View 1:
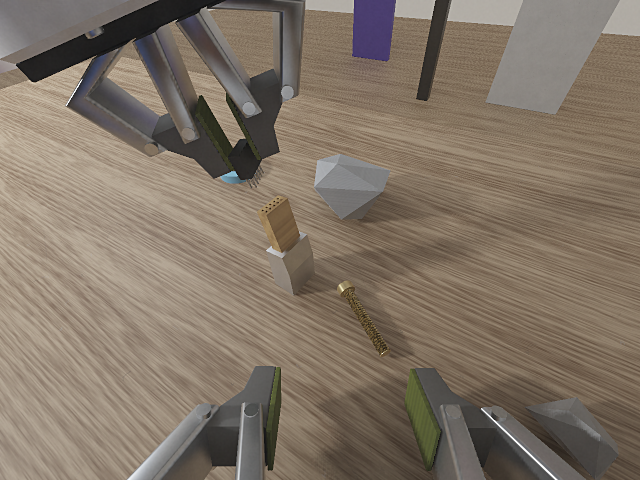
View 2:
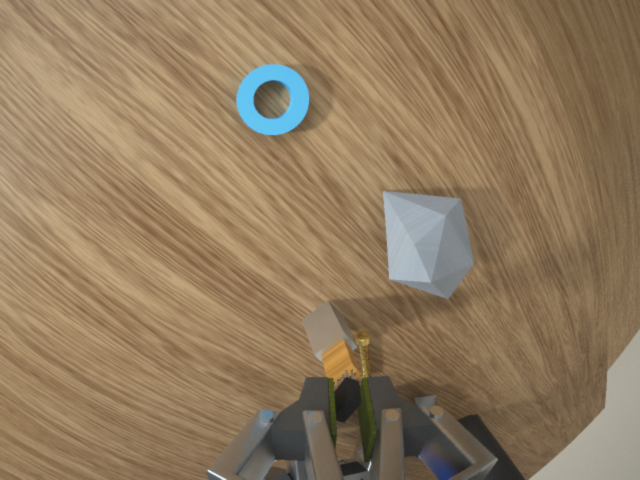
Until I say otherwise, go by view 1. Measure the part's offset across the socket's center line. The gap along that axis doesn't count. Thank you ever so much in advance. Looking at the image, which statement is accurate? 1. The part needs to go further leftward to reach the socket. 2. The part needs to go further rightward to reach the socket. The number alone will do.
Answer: 2
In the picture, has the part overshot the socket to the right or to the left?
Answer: It has overshot to the left.
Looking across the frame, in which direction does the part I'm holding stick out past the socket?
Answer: To the left.
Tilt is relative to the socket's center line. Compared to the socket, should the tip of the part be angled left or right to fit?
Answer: Left.
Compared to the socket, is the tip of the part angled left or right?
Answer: Right.
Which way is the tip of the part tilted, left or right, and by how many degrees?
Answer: Right, 6.9 degrees
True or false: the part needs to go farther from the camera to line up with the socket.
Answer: False
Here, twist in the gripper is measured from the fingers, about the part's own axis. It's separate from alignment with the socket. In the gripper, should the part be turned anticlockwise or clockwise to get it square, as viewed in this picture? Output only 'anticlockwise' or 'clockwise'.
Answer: anticlockwise
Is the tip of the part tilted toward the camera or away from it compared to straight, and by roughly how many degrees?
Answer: Away from the camera, 5.6°
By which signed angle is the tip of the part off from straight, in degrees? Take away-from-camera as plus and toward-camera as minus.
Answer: +5.6°
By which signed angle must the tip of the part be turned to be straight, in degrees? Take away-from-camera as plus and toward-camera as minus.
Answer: -5.6°
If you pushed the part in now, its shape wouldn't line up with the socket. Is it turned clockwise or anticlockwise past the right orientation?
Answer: It's turned anticlockwise past it.
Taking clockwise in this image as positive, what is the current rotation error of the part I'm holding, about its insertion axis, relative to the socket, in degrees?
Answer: -24.8°
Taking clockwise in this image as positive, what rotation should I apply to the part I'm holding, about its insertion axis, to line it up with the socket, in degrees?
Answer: +24.8°
